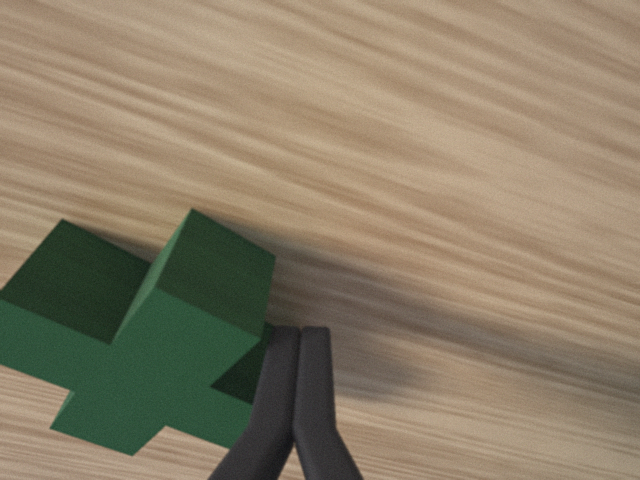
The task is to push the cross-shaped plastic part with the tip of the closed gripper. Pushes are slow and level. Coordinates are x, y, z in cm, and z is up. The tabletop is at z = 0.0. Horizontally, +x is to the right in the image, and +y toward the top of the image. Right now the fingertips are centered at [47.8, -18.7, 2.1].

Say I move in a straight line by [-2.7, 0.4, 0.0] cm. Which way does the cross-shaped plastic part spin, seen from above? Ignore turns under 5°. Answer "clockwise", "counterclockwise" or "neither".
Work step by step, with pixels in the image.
The push goes from [301, 341] to [202, 328].
In the image, it goes mostly left.
The center of mass is at [159, 345]. Projected to the push's height, it's at [153, 359].
The push's line passes above the center of mass.
Pushing left, above the center of mass, turns it counterclockwise.
Answer: counterclockwise
